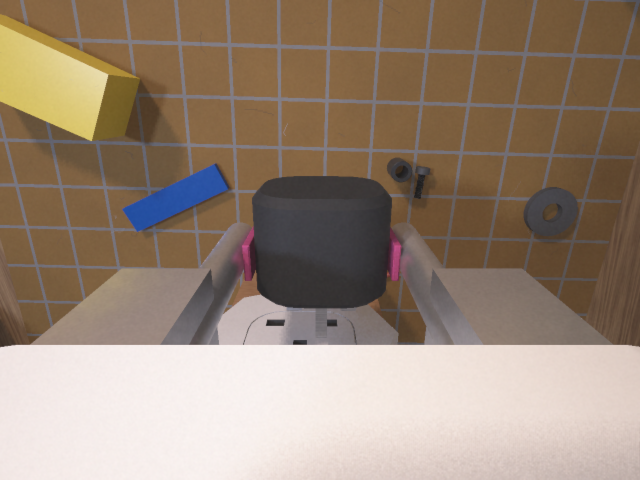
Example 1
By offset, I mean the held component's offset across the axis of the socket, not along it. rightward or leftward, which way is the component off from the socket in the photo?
rightward
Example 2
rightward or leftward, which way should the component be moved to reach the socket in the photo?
leftward
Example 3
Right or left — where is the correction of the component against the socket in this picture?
Left
